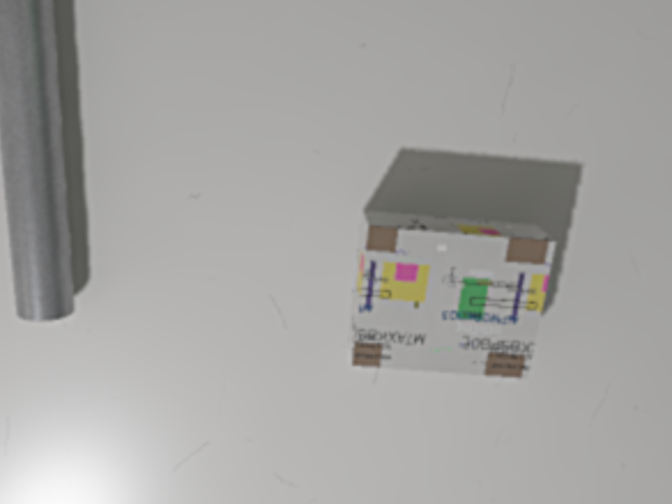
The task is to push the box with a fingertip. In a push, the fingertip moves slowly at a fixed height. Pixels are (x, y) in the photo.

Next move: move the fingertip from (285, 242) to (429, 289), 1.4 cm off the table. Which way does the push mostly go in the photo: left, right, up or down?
right

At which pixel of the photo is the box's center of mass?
(444, 294)

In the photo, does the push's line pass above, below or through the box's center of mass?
Through it

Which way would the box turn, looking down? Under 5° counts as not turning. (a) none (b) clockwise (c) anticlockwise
a
